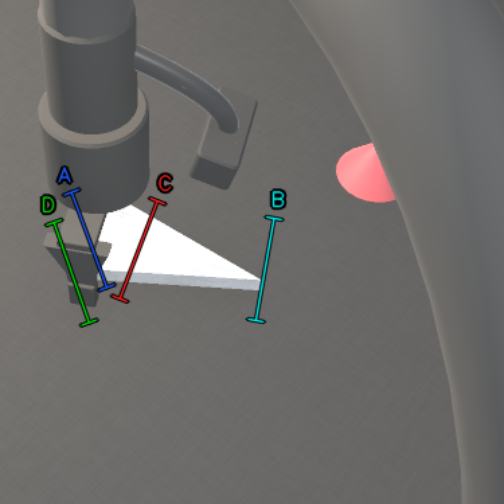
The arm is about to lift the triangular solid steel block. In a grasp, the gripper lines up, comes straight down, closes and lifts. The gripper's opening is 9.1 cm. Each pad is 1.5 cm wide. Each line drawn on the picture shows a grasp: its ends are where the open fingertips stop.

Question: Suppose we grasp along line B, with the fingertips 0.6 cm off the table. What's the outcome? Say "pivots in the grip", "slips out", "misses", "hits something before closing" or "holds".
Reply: pivots in the grip
